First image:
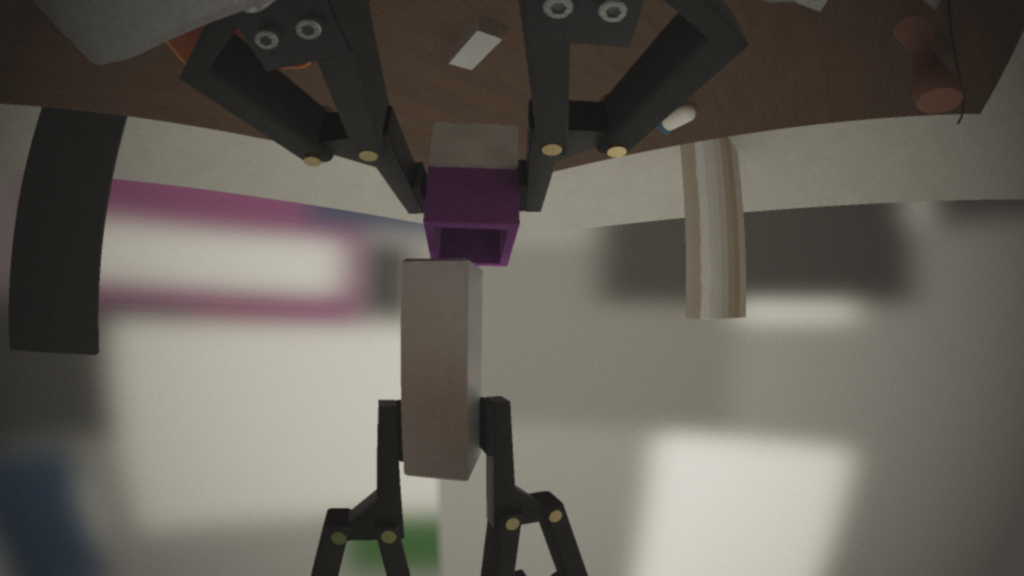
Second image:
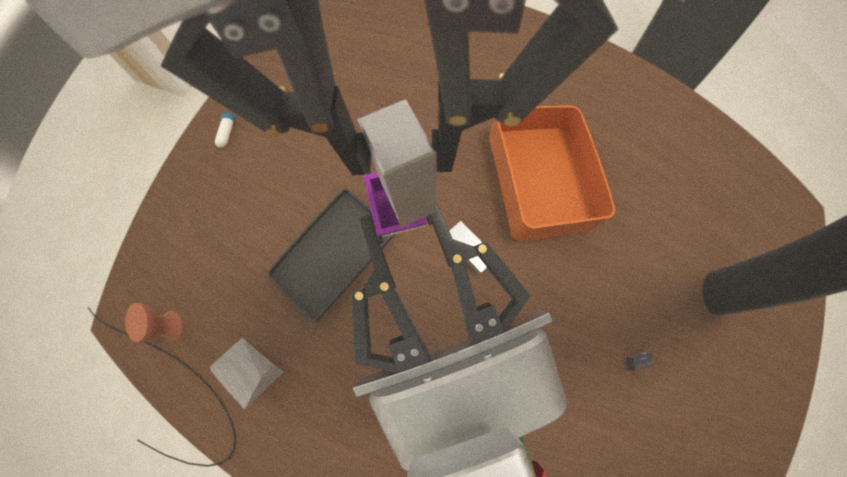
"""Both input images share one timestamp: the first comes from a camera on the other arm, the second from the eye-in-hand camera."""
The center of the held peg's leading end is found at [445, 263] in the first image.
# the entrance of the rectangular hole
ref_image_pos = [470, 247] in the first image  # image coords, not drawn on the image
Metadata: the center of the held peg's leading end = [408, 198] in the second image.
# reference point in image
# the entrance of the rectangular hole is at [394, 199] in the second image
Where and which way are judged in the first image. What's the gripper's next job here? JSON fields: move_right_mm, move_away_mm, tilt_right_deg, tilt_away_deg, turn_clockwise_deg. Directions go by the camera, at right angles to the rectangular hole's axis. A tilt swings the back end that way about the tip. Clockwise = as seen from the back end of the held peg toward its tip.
{"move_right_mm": 7.3, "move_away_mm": 2.3, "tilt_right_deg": -1, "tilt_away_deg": -14, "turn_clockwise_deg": 11}

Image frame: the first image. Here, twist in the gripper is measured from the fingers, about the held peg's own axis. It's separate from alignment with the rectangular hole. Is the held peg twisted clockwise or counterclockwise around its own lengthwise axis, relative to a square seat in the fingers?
counterclockwise

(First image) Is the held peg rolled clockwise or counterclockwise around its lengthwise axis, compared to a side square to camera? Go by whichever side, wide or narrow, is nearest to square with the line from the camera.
counterclockwise
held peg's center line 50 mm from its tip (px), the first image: [444, 429]
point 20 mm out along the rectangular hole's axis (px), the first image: [468, 310]
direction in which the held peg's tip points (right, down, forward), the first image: [0.01, -1.00, 0.07]
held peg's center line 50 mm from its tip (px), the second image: [398, 150]
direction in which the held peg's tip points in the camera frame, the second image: [0.04, 0.24, 0.97]
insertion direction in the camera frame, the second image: [-0.03, 0.01, 1.00]
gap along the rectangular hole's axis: 7 mm
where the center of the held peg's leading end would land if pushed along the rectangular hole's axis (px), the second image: [408, 200]
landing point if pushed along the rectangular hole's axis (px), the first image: [446, 243]

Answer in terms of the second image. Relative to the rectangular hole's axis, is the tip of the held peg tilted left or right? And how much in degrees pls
right, 4°

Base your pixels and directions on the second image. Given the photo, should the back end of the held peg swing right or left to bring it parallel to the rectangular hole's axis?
right

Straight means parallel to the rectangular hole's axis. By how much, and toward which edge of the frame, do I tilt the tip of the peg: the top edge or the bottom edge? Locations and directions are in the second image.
13° toward the top edge

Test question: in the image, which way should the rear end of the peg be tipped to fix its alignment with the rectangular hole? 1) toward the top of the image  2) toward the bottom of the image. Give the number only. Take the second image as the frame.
2
